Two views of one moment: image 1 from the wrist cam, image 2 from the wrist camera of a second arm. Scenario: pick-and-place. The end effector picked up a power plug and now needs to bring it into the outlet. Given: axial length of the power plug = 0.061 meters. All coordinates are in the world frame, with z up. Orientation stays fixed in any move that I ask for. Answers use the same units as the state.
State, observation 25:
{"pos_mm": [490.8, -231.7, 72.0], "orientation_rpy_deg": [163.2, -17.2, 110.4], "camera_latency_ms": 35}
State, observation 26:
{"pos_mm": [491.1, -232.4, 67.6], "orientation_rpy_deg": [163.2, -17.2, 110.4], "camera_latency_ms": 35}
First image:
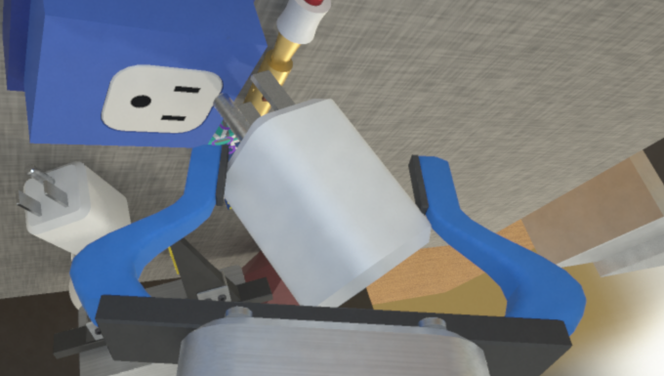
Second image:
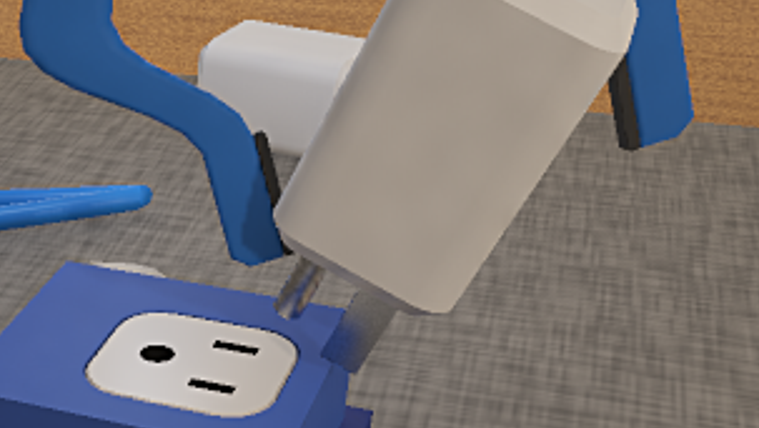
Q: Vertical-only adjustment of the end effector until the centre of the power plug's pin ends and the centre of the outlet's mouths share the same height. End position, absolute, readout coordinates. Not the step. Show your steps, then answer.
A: Now at [491.1, -232.4, 67.6]
Move by [0.0, 0.0, -3.4]
x: 491.1 + 0.0 = 491.1
y: -232.4 + 0.0 = -232.4
z: 67.6 - 3.4 = 64.2
So: [491.1, -232.4, 64.2]
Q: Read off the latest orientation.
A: [163.2, -17.2, 110.4]
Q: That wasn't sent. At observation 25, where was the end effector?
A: [490.8, -231.7, 72.0]
